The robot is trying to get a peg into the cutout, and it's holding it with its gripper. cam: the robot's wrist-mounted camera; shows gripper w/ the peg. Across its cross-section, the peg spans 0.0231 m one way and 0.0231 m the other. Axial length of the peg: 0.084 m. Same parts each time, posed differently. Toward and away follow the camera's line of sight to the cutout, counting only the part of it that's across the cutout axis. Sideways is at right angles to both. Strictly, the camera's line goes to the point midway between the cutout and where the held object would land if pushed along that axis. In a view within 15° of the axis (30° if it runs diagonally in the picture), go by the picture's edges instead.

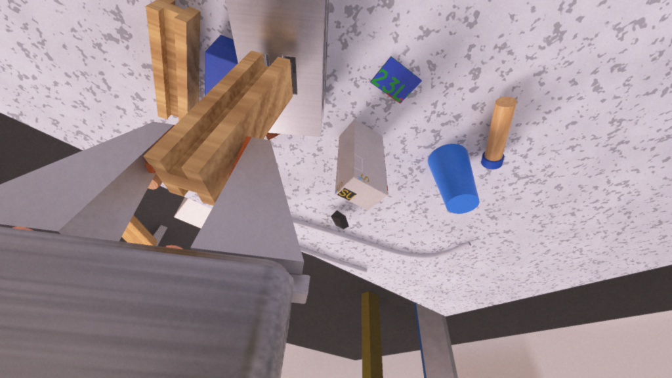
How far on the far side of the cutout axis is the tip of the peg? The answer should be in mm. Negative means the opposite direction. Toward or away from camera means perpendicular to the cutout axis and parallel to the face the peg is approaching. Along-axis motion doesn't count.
-4.5
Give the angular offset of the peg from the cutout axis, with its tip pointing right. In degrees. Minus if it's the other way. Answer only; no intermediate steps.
10.0
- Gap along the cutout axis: 10.1 mm

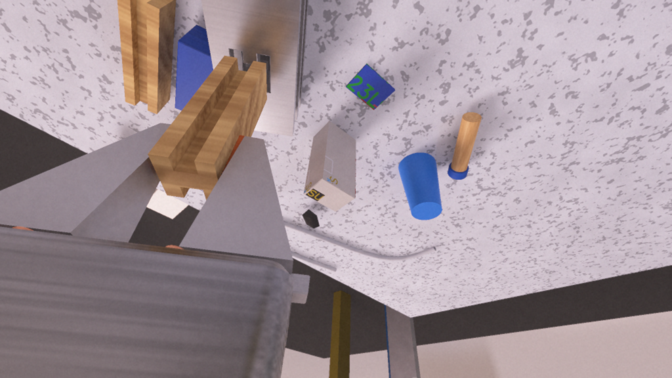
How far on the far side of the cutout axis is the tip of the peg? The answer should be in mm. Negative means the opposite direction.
0.0
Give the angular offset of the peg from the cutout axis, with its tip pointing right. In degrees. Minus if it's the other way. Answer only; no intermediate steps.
0.0
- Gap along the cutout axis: 8.8 mm

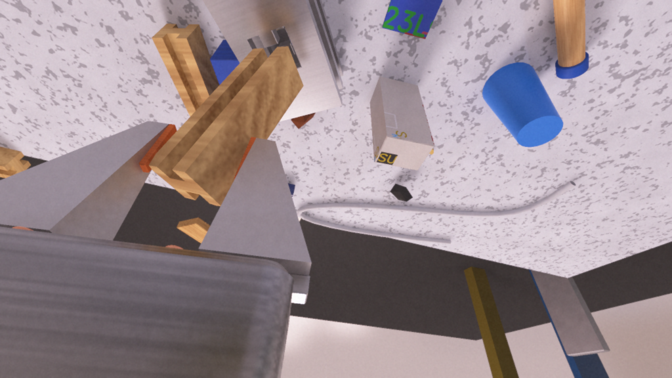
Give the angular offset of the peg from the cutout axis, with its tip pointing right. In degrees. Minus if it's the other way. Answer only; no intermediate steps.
13.3
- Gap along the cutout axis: 13.0 mm

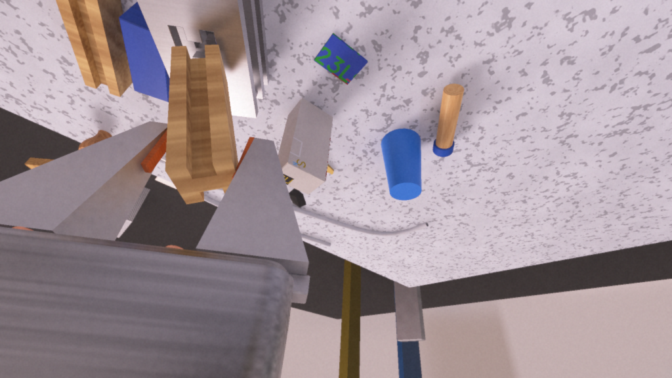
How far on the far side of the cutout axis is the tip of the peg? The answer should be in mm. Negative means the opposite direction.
0.8
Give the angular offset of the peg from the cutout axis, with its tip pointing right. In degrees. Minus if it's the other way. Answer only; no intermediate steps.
-15.7
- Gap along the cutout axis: 7.6 mm

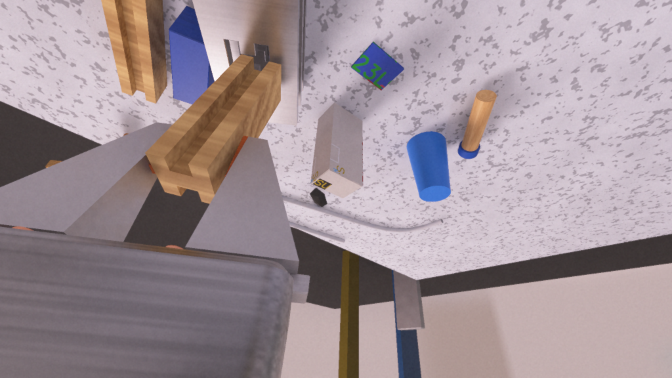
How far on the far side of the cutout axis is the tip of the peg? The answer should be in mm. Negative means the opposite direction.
3.3
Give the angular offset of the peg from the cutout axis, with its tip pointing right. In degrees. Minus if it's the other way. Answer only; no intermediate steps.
10.8
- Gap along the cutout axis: 3.6 mm

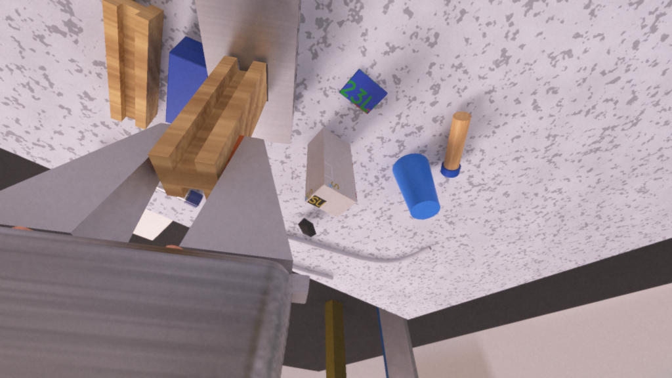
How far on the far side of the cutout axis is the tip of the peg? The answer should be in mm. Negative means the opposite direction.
-2.4
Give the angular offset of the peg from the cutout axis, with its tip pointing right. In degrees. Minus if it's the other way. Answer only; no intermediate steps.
3.6
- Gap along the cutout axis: 2.7 mm

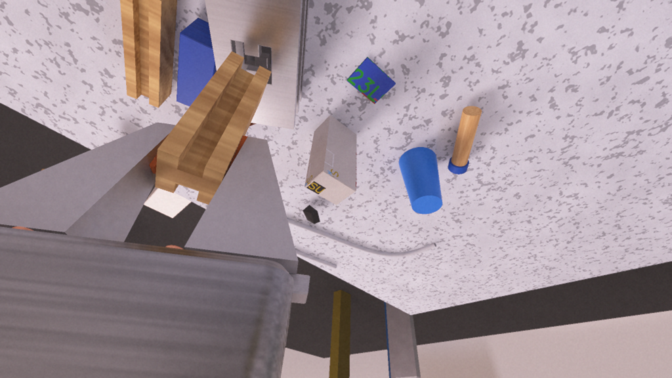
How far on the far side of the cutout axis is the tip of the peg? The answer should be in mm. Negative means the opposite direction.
2.7
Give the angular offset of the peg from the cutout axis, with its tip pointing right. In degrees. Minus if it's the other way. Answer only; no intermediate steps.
0.0
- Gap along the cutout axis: 13.5 mm

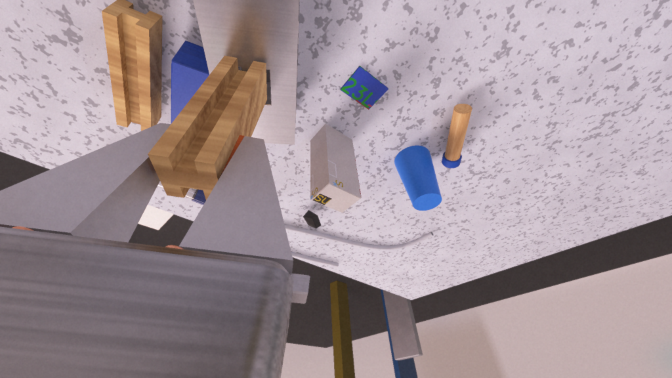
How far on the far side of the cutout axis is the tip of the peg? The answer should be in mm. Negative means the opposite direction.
-5.2
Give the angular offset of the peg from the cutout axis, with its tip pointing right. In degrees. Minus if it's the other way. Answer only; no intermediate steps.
6.8
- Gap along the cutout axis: 1.7 mm
